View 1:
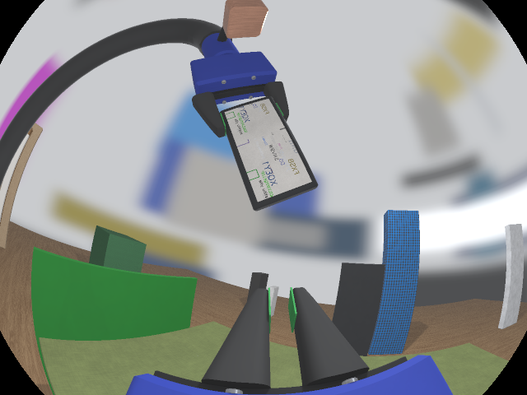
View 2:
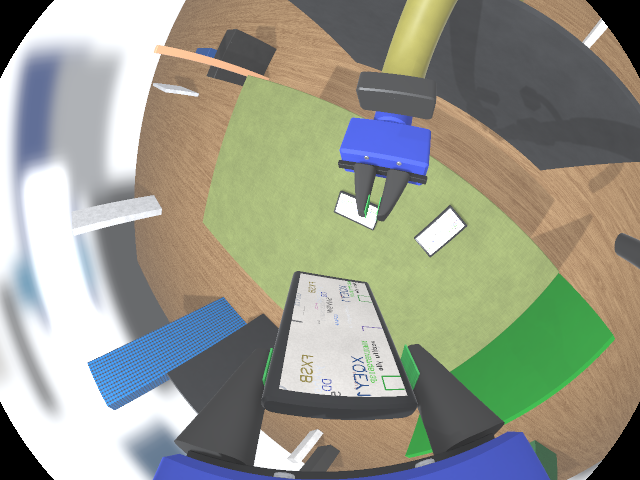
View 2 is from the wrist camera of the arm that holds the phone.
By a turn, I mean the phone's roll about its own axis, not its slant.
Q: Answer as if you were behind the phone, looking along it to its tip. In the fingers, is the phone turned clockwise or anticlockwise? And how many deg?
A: Clockwise, 10.6°

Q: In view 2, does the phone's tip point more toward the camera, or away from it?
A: Away

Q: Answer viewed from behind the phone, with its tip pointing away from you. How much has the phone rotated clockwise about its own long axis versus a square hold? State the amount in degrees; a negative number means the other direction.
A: 10.6
